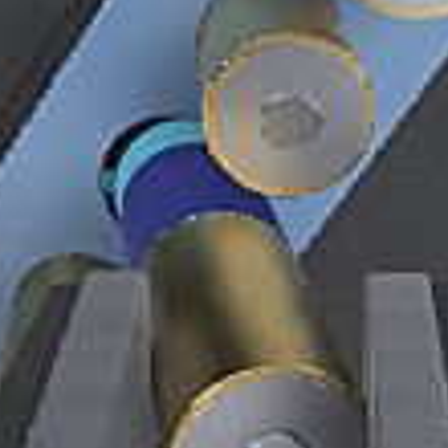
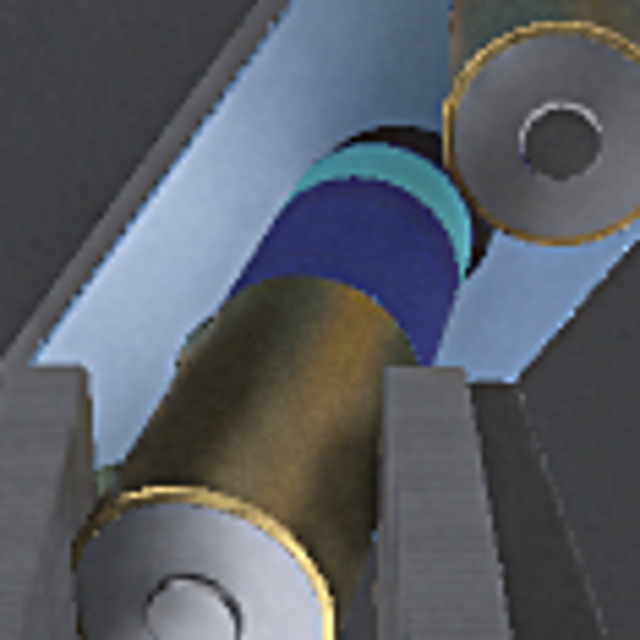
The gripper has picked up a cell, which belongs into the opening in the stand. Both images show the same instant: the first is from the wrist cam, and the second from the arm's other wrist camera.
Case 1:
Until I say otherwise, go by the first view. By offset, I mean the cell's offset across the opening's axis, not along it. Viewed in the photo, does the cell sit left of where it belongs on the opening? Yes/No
No
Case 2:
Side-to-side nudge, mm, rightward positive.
-2 mm
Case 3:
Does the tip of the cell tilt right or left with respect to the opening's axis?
Left
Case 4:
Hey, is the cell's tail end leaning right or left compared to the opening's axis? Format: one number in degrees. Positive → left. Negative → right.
-6.5
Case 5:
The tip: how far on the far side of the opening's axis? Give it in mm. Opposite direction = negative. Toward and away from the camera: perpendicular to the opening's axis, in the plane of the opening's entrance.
-1
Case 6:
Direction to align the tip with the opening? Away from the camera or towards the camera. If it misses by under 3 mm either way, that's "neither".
neither
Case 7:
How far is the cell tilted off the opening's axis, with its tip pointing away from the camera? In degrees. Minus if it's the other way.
0.6
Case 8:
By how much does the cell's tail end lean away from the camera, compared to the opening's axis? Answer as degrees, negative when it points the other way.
-0.6
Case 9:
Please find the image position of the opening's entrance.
[169, 181]
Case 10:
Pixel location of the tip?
[184, 182]
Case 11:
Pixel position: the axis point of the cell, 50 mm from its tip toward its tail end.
[245, 373]
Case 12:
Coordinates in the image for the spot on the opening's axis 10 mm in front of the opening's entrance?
[169, 211]
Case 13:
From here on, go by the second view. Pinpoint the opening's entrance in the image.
[400, 215]
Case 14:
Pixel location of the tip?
[379, 229]
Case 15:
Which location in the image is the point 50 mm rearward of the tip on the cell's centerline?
[253, 494]
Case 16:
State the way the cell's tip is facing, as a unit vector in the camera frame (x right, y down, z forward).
[0.21, -0.34, 0.92]
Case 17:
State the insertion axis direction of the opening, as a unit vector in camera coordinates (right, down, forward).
[0.10, -0.34, 0.93]
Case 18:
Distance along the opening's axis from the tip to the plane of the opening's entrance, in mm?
2 mm
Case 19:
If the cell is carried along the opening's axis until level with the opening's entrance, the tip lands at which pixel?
[380, 221]
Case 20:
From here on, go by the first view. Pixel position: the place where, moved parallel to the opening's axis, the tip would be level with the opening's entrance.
[184, 176]
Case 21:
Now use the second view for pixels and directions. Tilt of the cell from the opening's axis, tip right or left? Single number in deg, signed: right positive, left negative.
6.4
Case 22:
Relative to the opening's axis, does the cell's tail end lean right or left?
Left
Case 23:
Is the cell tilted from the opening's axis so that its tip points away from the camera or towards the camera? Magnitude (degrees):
Towards, 1.2 degrees
